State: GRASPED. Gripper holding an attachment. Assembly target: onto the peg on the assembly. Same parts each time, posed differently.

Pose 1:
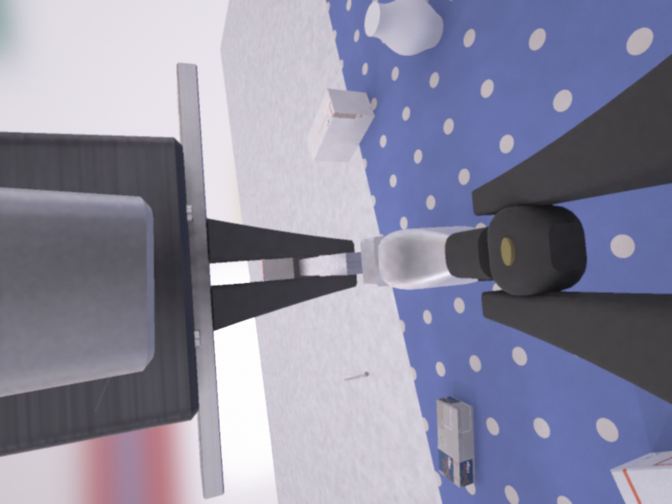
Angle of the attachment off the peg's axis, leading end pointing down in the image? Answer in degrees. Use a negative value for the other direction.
0
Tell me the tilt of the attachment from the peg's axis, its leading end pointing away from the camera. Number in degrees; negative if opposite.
0
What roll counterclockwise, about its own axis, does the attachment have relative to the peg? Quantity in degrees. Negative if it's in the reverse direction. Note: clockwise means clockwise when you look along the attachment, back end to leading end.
0
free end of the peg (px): [356, 263]

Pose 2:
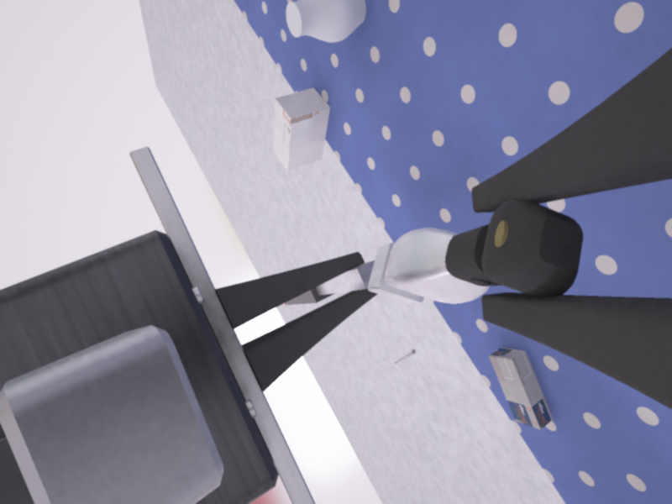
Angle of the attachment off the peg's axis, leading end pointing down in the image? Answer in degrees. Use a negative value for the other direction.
0
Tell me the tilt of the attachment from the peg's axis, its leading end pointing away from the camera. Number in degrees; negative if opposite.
1
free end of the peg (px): [370, 274]
